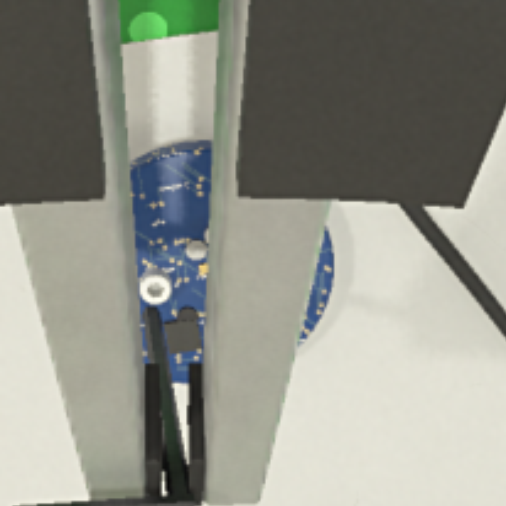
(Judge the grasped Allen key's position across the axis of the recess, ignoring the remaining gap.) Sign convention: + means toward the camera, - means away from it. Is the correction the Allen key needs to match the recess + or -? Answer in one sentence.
The correction is -.
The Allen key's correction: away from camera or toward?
Away from the camera.
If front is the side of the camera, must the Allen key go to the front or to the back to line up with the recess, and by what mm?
To the back, 7.8 mm.
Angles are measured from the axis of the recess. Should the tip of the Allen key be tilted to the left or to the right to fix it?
The tip should be tilted to the right.
